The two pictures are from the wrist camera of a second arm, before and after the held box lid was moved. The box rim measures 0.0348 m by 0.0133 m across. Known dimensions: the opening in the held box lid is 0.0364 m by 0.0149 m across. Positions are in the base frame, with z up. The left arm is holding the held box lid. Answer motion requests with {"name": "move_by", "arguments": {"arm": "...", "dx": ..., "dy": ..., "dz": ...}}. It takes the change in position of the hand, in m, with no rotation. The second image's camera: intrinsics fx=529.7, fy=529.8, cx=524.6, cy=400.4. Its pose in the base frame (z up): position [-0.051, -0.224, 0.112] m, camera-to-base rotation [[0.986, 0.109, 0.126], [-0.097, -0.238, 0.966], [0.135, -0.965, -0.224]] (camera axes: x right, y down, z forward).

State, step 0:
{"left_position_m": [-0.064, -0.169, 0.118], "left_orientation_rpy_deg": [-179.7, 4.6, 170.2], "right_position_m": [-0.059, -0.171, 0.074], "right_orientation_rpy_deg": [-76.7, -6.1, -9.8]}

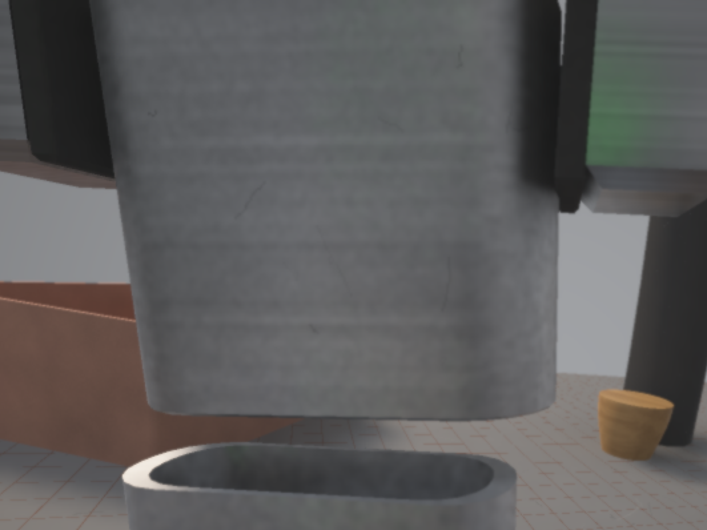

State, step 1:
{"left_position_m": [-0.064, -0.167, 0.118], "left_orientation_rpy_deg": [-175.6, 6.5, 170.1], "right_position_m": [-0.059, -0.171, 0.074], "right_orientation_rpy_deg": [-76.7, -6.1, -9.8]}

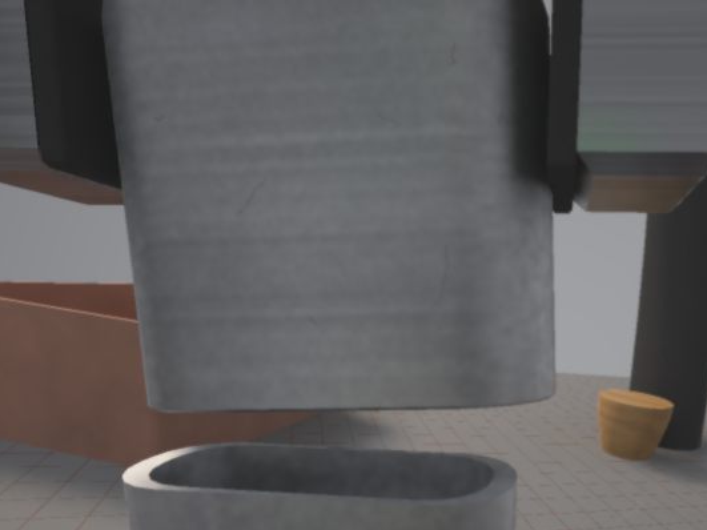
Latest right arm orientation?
[-76.7, -6.1, -9.8]
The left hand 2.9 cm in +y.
{"name": "move_by", "arguments": {"arm": "left", "dx": 0.000, "dy": 0.029, "dz": 0.000}}
